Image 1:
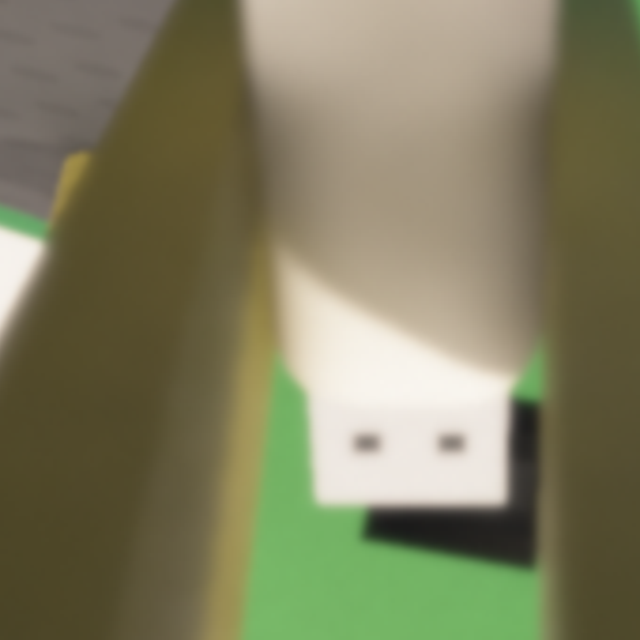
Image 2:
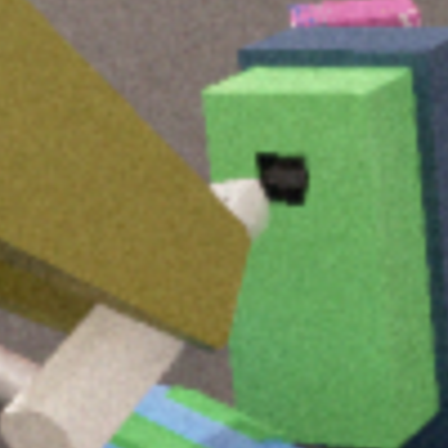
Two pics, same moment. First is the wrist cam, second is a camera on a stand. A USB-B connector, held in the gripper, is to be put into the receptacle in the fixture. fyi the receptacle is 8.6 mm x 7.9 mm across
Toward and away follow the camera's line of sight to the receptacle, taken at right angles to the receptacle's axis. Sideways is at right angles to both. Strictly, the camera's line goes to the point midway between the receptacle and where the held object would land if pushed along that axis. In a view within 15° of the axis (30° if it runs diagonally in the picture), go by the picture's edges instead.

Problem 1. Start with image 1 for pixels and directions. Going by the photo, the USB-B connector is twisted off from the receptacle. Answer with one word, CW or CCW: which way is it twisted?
CCW

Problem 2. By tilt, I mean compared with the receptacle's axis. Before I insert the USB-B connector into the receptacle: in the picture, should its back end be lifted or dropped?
Dropped

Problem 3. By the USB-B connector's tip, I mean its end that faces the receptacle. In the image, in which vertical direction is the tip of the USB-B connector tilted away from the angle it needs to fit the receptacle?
Down

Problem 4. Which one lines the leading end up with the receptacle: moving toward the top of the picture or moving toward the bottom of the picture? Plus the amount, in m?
Down, 0.0001 m

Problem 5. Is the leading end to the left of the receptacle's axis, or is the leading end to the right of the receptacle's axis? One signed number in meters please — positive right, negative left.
-0.0002

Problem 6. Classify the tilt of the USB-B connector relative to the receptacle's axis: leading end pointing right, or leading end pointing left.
Left

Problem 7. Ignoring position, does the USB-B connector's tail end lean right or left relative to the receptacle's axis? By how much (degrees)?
Right, 8°
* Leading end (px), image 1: (414, 429)
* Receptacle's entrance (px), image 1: (464, 472)
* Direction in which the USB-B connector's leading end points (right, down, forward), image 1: [-0.07, 0.64, 0.77]
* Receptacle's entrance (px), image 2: (283, 179)
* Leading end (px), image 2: (245, 201)
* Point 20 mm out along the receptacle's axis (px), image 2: (218, 215)
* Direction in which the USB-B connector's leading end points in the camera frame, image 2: [0.40, -0.58, 0.71]
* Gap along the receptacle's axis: 0.0124 m
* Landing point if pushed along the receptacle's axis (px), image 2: (284, 179)
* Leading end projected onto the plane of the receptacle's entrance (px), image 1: (460, 471)
